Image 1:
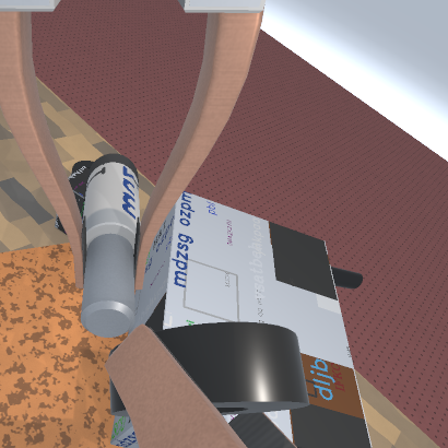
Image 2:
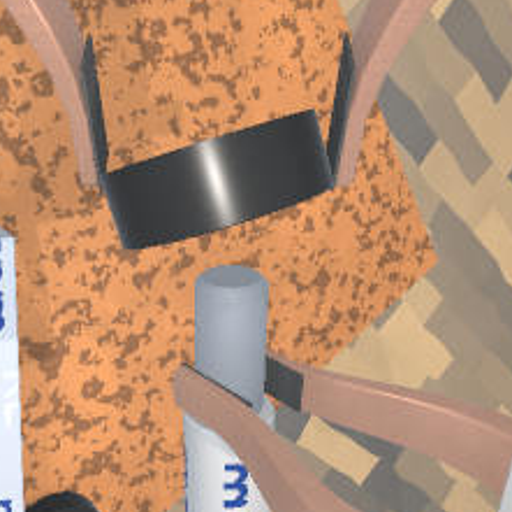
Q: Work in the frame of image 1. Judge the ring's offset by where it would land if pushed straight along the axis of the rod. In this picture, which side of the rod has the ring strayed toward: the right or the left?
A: It has strayed toward the right.
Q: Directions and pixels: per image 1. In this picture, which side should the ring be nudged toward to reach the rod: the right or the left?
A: It should be nudged toward the left.
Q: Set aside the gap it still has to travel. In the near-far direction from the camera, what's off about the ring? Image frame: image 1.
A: It's too near the camera.
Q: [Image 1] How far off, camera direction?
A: 18.3 mm too close to the camera.
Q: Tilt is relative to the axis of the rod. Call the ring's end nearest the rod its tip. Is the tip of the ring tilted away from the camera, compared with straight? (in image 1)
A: No
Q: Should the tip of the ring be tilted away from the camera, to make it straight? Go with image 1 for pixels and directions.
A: Yes
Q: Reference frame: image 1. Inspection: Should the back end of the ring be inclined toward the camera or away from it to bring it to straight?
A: The back end should be inclined 21.0° toward the camera.
